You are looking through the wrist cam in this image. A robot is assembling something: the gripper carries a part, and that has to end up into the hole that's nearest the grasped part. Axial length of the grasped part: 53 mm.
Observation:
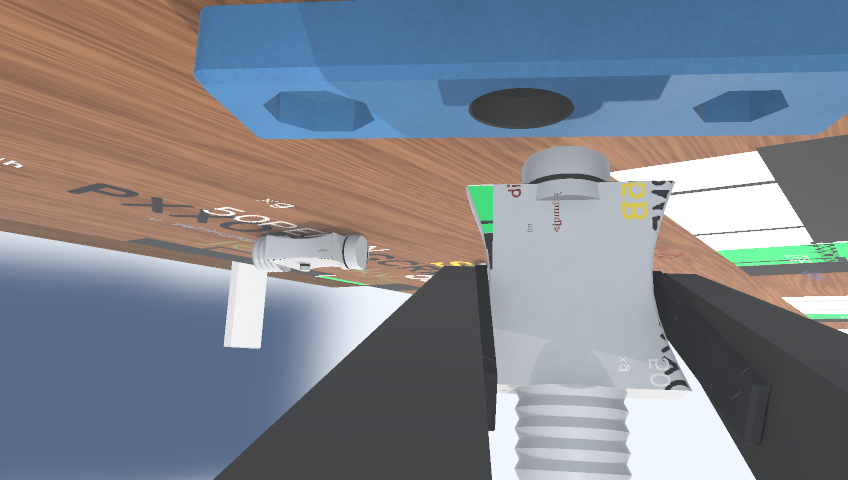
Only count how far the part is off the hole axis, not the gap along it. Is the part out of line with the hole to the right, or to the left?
right
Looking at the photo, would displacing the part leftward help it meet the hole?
Yes
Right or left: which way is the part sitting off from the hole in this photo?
right
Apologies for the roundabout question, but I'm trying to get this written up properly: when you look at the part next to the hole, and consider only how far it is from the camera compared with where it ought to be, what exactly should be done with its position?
Move it closer to the camera
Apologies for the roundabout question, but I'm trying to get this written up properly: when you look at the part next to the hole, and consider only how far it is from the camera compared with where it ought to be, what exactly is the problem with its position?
It's too far from the camera
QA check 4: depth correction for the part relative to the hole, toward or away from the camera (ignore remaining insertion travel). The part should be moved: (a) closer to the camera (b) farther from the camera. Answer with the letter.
a
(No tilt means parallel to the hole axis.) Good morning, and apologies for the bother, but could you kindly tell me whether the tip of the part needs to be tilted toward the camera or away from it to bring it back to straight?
Toward
